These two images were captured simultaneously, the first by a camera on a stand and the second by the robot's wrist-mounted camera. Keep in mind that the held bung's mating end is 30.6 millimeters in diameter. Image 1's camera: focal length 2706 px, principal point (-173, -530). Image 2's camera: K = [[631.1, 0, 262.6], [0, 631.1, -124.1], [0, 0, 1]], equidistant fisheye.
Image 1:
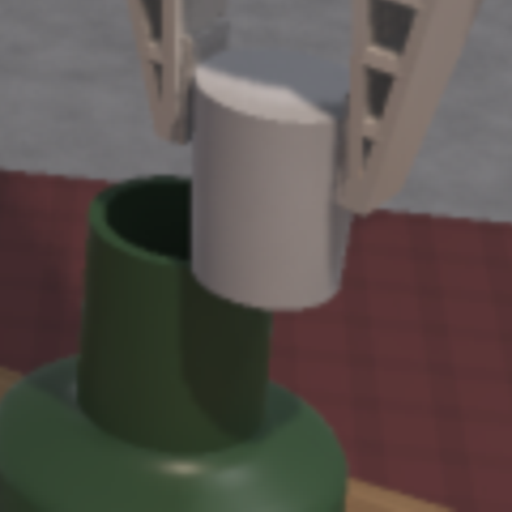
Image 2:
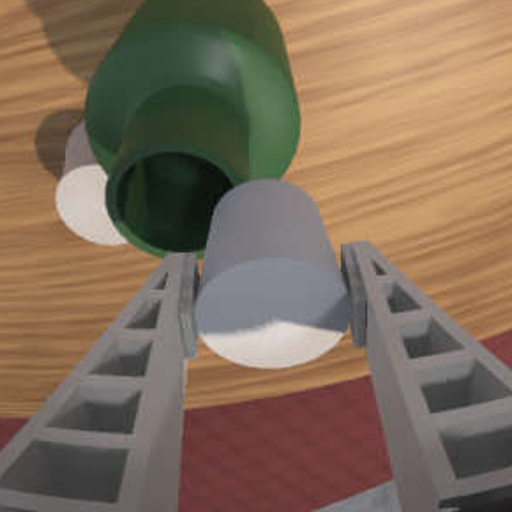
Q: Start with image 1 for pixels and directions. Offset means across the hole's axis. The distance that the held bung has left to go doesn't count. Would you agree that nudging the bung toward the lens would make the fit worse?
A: Yes
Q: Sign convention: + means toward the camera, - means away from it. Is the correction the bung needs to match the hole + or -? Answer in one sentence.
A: The correction is -.
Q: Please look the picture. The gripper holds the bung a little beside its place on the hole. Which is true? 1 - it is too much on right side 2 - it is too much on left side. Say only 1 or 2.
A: 1
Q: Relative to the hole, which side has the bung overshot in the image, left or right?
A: Right
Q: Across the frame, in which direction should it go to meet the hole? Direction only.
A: left
